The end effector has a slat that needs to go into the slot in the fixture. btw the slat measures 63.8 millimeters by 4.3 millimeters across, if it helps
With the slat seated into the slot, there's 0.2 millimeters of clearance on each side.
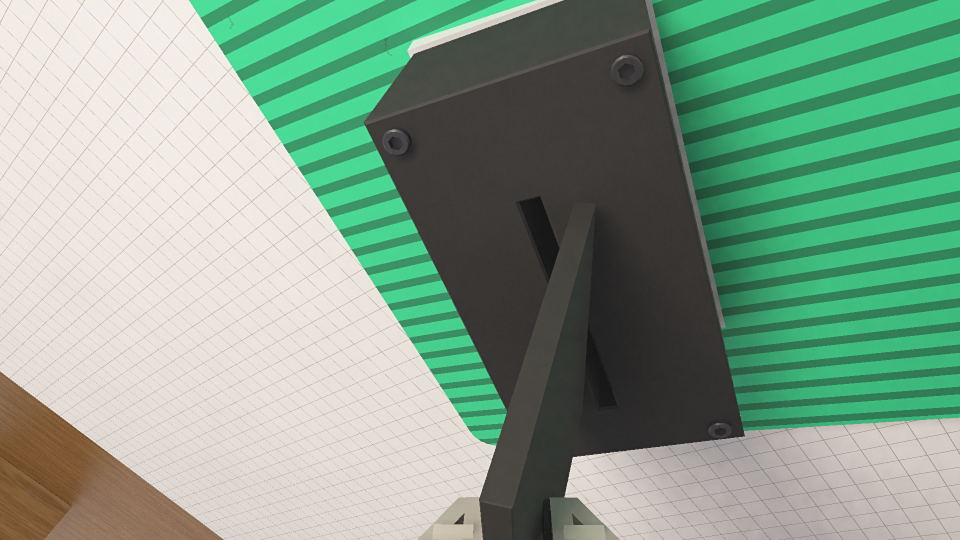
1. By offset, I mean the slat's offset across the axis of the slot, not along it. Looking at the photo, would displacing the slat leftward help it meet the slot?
Yes
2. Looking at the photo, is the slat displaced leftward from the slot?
No
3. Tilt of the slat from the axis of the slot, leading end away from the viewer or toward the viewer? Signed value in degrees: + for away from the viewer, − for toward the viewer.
-2
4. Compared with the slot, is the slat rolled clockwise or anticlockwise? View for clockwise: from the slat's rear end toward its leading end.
clockwise
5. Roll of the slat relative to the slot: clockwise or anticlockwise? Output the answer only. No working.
clockwise
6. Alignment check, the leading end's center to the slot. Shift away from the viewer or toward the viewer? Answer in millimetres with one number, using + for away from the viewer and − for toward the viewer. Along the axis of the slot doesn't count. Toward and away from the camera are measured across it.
0.5
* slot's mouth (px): (572, 315)
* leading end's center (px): (579, 318)
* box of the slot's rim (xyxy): [518, 198, 617, 409]
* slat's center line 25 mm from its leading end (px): (559, 399)
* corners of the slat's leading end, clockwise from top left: (574, 201), (596, 203), (582, 410), (566, 407)
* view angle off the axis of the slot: 39 degrees
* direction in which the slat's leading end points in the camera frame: [0.28, -0.60, 0.75]
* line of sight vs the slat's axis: 43 degrees
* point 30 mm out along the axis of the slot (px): (567, 411)
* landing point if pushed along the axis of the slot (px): (579, 314)
